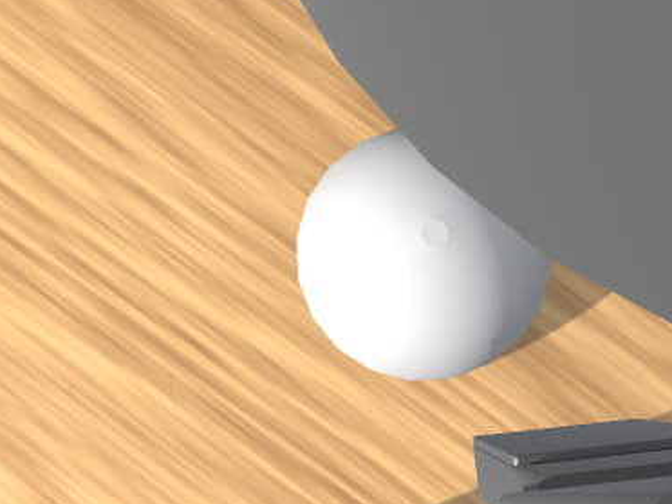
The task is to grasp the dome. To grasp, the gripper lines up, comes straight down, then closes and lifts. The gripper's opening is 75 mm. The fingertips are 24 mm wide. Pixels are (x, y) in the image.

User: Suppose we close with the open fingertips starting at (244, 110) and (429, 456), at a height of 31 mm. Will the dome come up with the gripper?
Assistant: No
